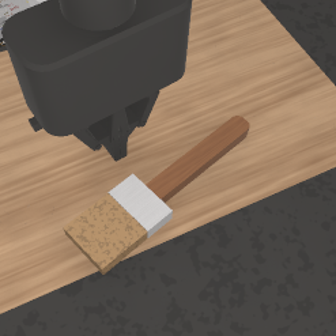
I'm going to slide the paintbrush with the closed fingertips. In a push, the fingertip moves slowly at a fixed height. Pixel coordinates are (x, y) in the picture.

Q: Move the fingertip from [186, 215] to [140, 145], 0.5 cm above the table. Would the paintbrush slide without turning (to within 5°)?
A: No.
